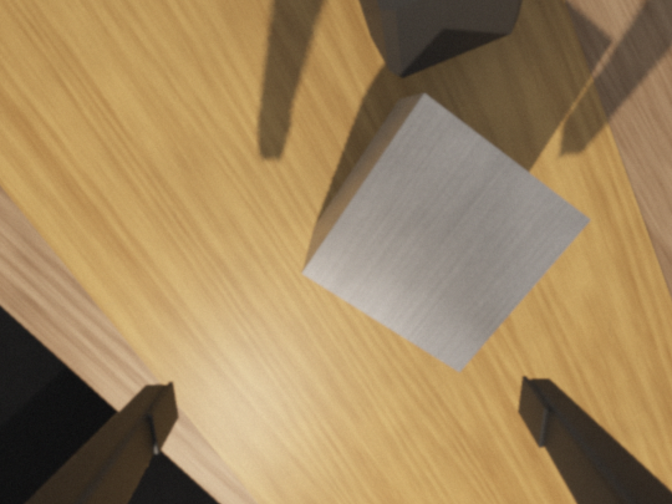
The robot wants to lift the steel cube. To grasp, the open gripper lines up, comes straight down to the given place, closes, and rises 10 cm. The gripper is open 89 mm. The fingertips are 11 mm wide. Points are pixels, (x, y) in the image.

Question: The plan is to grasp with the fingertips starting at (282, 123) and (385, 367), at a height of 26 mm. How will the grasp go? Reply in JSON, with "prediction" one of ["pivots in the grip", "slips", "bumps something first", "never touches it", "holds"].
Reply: {"prediction": "slips"}
